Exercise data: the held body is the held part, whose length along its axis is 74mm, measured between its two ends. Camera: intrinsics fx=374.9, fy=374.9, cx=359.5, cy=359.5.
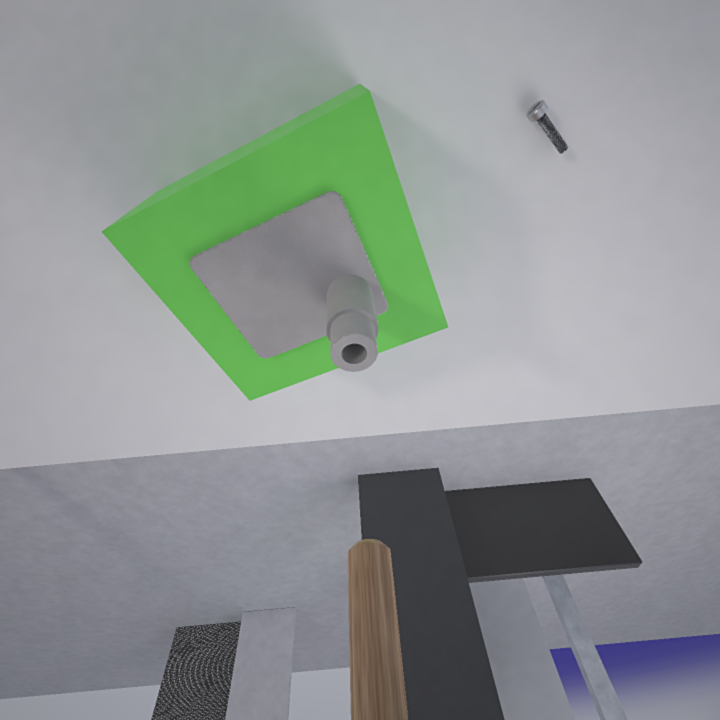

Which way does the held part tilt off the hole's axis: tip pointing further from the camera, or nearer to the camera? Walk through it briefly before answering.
If it were straight, the held part would be seen about 65° from end-on
It's seen about 67° from end-on
Its tail end leans 67 - 65 = 2° further from the camera, so its tip points nearer to the camera
So: nearer
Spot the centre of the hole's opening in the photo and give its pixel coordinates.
x=354, y=354
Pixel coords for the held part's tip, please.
x=368, y=545
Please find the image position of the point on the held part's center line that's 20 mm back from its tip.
x=373, y=632
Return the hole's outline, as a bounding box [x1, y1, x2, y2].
[341, 343, 367, 364]
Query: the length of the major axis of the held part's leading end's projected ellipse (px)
28
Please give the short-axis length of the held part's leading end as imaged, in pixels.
12
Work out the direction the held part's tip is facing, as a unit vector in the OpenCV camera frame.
[-0.05, -0.66, 0.75]
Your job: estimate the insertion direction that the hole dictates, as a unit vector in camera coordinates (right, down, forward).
[-0.06, -0.62, 0.78]
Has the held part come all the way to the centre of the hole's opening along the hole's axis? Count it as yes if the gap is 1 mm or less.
no
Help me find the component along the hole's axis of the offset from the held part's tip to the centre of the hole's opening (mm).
87.7
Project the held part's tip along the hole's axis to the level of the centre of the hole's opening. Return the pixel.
x=354, y=352
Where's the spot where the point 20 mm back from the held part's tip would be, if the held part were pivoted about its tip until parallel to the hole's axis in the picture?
x=374, y=631
